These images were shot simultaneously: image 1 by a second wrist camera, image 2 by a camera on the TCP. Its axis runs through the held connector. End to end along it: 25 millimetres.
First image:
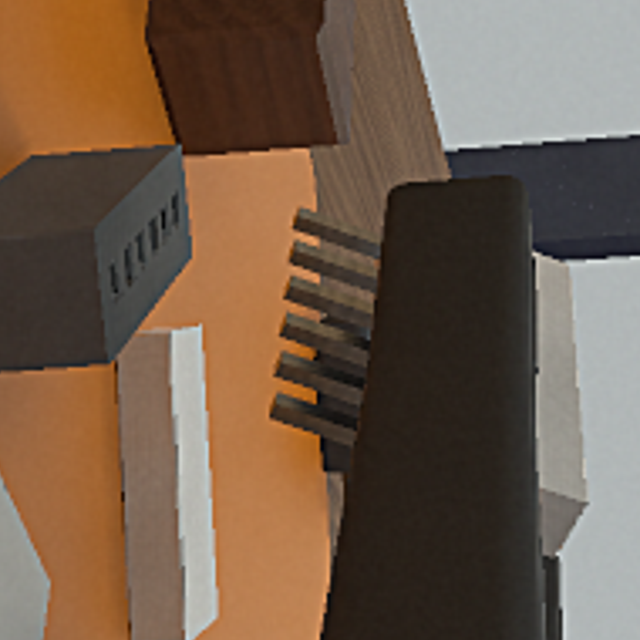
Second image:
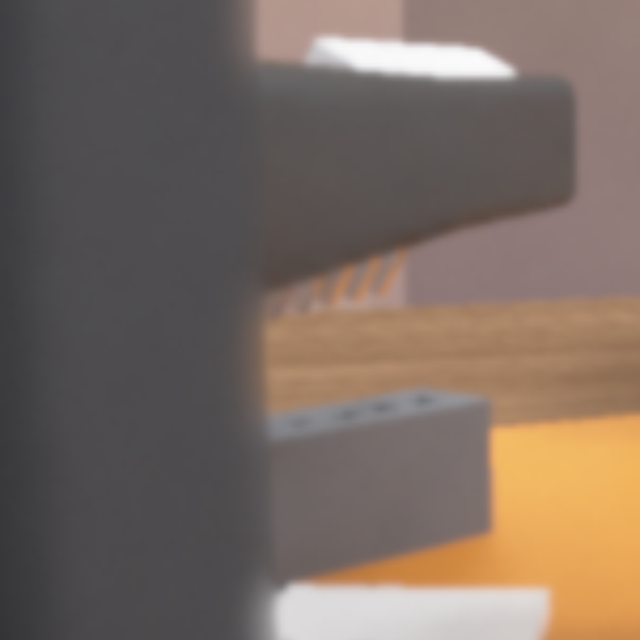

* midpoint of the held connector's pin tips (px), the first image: (285, 305)
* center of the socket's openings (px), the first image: (148, 243)
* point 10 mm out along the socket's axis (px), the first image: (266, 234)
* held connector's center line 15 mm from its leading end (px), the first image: (453, 363)
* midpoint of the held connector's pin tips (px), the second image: (311, 305)
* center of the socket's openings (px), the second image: (321, 417)
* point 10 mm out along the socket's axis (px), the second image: (317, 314)
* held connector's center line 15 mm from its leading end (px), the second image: (380, 162)
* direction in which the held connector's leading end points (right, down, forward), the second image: [-0.44, 0.88, 0.20]
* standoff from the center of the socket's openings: 12 mm
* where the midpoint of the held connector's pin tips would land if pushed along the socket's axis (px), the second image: (315, 431)
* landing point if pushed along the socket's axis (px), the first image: (143, 316)

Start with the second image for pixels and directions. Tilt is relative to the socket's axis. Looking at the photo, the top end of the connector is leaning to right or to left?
right

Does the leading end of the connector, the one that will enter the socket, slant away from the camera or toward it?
away

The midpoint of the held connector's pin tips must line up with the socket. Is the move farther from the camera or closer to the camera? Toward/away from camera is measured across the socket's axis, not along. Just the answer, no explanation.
farther

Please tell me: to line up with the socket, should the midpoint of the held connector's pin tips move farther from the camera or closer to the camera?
farther

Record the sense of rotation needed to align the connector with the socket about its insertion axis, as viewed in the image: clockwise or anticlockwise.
clockwise
